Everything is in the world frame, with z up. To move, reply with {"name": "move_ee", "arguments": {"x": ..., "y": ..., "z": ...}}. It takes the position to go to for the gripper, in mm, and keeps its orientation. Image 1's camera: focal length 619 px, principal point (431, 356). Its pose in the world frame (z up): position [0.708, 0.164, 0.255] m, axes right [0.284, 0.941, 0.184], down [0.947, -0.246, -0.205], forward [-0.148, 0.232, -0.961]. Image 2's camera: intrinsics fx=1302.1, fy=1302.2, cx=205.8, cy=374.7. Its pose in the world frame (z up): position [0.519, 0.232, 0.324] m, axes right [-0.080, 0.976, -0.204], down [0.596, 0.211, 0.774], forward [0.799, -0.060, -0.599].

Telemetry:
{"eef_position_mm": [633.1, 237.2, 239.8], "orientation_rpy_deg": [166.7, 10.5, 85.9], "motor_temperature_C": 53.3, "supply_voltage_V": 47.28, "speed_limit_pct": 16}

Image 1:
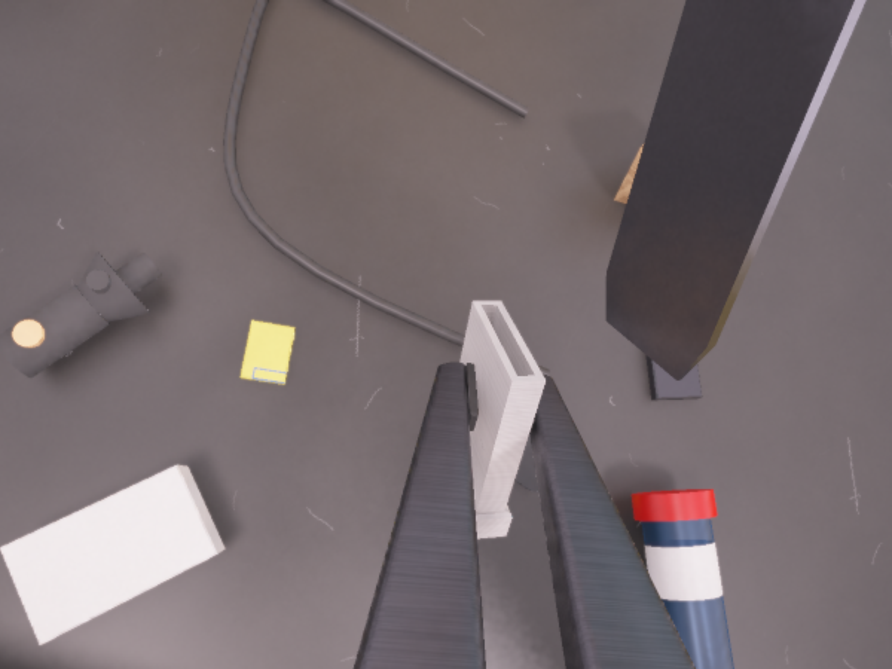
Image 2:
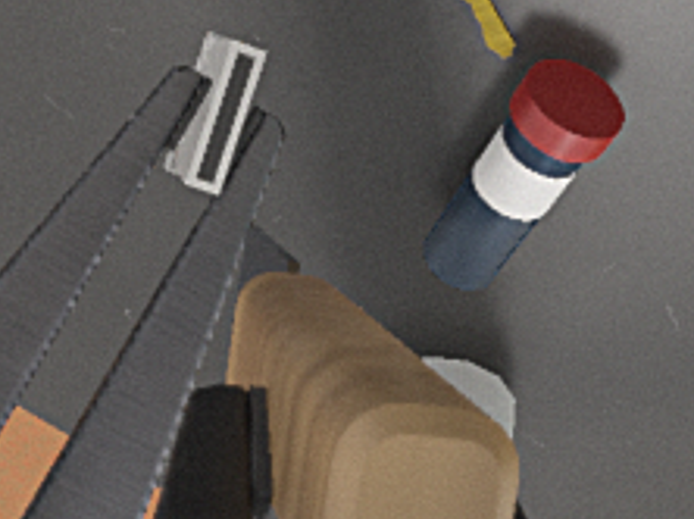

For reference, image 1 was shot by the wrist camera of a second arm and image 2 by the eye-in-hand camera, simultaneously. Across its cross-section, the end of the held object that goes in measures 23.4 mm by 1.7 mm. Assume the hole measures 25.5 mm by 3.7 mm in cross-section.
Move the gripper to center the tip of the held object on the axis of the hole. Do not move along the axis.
{"name": "move_ee", "arguments": {"x": 610.3, "y": 230.4, "z": 222.3}}
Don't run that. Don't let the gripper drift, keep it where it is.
{"name": "move_ee", "arguments": {"x": 633.1, "y": 237.2, "z": 239.8}}
